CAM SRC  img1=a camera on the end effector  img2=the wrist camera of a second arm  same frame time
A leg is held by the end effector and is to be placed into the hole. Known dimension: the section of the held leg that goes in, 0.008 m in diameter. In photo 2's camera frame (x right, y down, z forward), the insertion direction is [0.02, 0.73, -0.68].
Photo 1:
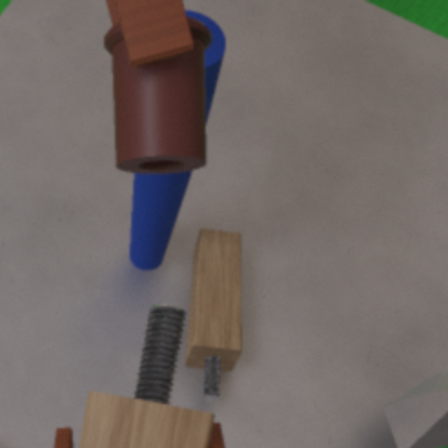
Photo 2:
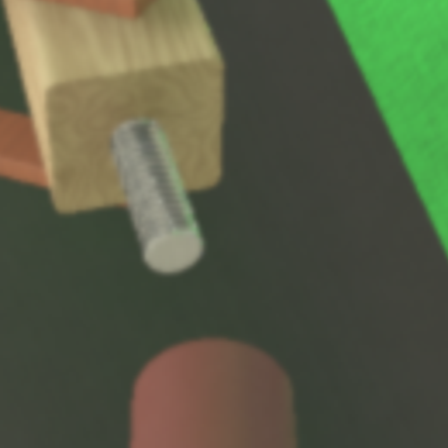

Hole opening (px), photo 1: (161, 165)
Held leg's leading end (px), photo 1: (168, 309)
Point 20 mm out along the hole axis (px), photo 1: (164, 263)
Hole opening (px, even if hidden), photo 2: (213, 401)
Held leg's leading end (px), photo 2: (174, 253)
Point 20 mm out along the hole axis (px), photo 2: (211, 295)
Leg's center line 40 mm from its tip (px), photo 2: (106, 48)
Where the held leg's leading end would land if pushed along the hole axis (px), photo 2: (172, 404)
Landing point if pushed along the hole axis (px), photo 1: (164, 160)
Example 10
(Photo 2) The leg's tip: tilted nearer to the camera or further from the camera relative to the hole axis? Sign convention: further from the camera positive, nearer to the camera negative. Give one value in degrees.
12.4
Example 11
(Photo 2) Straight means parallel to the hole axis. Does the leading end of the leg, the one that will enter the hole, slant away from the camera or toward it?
away
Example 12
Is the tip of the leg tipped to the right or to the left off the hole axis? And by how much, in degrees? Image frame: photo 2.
Right, 14.6 degrees
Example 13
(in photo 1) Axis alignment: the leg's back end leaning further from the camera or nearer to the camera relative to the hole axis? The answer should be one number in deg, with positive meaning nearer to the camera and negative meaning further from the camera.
15.1
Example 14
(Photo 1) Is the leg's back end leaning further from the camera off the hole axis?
No
